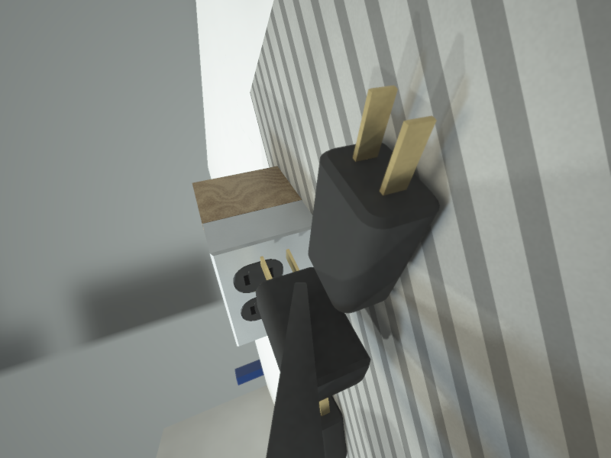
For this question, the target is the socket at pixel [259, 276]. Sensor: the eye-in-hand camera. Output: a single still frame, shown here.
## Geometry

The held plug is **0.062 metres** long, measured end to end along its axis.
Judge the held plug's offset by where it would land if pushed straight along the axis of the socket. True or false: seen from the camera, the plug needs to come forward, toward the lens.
False

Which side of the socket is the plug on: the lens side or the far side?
the lens side

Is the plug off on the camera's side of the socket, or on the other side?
the camera's side

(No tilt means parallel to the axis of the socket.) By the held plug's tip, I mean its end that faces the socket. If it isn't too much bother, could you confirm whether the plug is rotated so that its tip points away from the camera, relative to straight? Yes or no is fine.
No

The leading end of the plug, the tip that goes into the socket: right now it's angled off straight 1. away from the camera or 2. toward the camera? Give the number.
2

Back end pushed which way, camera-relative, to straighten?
Toward the camera.

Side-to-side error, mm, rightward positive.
10.7 mm
